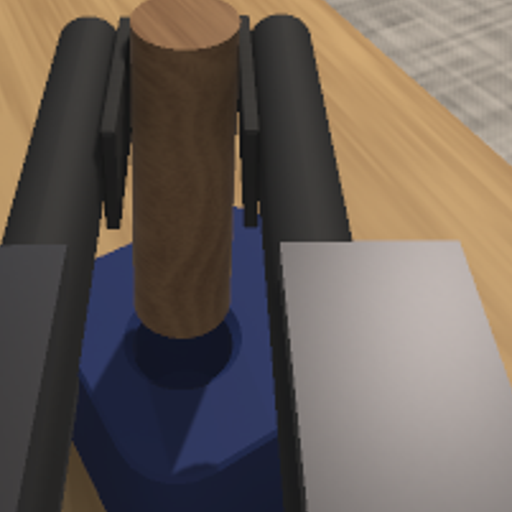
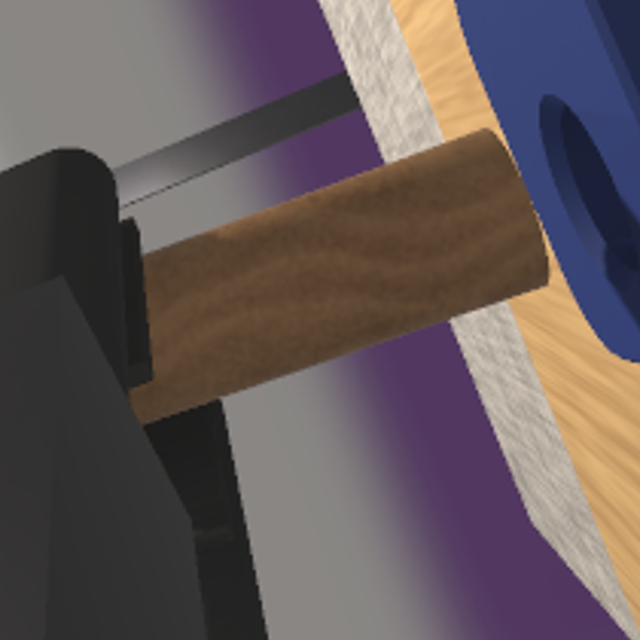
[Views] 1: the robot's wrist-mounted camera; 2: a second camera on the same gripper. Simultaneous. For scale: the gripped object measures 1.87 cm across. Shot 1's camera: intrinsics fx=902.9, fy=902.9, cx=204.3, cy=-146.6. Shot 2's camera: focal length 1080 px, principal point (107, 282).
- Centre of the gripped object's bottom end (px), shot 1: (181, 297)
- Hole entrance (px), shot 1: (182, 336)
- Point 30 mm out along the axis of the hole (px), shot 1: (178, 212)
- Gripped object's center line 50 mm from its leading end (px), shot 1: (184, 76)
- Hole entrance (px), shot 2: (585, 193)
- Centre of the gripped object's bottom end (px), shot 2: (513, 207)
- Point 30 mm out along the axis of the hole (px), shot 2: (319, 296)
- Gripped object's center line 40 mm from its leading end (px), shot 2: (173, 328)
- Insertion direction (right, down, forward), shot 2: [0.91, -0.37, -0.18]
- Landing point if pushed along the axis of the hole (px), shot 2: (575, 183)
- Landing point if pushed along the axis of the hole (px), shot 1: (182, 324)
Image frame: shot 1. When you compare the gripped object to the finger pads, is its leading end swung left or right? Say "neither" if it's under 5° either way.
neither
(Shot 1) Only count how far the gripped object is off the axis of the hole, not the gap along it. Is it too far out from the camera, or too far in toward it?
Too far out from the camera, 2.9 mm.
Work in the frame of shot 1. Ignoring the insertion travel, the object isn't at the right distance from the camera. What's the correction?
Bring it closer to the camera.
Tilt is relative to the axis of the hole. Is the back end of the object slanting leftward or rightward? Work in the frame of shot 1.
It slants rightward.
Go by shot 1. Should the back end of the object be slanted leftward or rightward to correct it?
It should be slanted leftward.
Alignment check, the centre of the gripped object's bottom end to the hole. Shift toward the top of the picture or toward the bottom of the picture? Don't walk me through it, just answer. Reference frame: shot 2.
Down
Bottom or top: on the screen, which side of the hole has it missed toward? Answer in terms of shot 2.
top
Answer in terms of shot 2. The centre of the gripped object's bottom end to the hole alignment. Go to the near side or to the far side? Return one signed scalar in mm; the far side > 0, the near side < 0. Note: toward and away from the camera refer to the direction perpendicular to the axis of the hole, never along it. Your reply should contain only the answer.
-2.5
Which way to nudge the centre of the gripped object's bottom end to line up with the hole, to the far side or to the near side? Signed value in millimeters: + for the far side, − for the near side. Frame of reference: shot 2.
-2.5
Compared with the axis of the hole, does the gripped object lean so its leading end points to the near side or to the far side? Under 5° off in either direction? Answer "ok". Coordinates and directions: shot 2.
ok
